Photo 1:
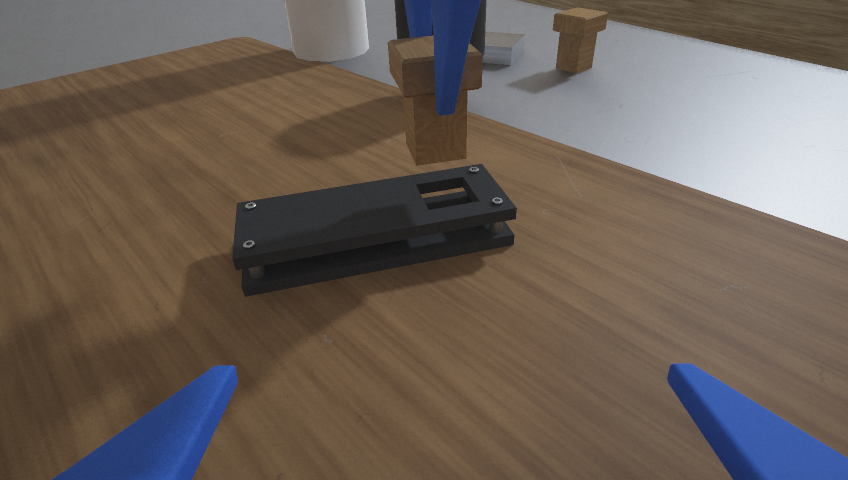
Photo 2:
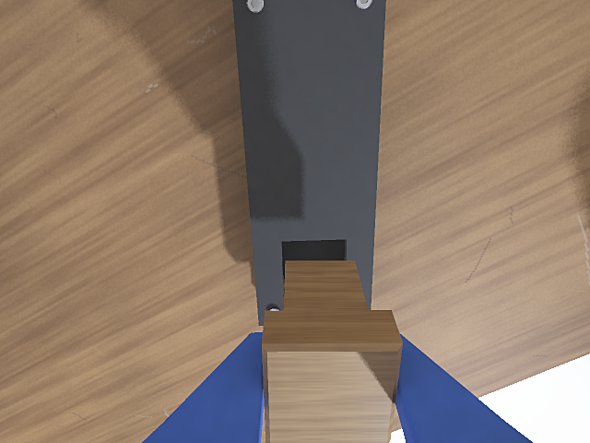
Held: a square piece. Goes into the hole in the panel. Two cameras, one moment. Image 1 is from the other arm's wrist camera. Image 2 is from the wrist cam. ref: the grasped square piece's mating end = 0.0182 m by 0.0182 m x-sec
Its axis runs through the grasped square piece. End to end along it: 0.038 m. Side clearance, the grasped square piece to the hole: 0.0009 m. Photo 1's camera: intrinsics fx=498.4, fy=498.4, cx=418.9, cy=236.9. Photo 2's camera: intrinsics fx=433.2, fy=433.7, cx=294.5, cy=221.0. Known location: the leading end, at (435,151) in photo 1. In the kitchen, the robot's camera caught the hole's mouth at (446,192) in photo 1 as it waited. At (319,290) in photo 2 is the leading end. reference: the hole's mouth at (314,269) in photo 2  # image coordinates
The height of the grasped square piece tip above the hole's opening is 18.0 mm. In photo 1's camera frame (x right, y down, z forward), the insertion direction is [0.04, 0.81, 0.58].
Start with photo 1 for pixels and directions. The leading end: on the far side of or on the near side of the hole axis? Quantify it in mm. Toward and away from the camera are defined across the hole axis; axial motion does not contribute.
0.5 mm to the near side
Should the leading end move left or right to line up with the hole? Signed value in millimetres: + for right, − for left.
4.0
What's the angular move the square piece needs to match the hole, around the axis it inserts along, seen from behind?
2 degrees counterclockwise
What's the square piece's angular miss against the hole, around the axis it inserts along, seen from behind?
2 degrees clockwise
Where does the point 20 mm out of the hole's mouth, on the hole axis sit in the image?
(446,145)
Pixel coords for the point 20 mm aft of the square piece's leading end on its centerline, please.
(434,98)
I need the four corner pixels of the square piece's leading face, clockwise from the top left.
(406,144), (452,138), (466,158), (416,165)
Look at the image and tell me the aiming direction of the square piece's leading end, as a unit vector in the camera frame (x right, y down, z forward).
[0.04, 0.81, 0.58]
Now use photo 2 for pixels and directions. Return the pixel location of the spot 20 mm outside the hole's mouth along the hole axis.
(317,307)
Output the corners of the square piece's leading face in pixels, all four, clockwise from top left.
(285,260), (354,260), (351,317), (285,318)
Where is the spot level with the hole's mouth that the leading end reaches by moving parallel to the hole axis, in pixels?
(316,257)
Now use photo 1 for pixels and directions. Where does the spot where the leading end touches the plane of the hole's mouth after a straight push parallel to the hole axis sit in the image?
(436,193)
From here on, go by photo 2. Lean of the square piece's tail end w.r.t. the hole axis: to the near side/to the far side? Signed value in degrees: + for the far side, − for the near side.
0
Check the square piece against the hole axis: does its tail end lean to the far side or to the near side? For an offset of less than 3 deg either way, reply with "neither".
neither
